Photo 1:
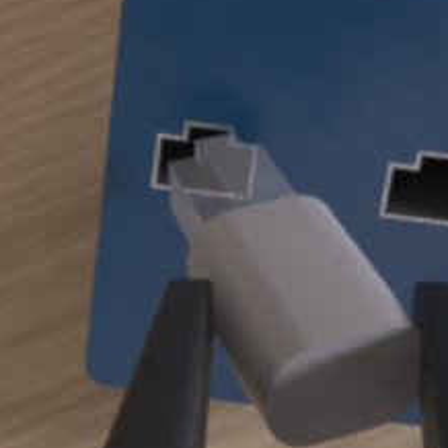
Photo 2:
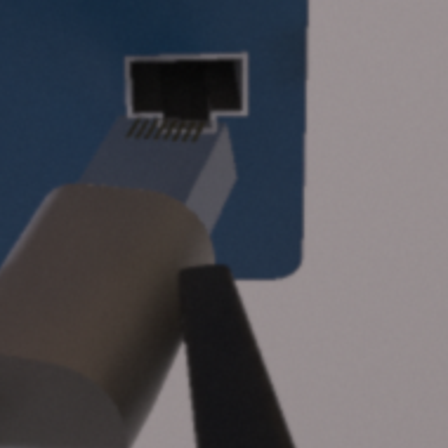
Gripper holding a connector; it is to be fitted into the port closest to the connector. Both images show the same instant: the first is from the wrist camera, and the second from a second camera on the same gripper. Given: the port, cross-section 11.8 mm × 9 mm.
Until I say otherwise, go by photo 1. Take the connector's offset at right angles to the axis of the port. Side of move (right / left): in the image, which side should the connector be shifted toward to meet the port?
Left
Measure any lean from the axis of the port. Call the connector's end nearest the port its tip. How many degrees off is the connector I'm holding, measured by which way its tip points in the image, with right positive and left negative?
-21°
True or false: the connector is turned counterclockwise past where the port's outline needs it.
True
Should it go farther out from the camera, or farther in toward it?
Farther out from the camera, 3 mm.
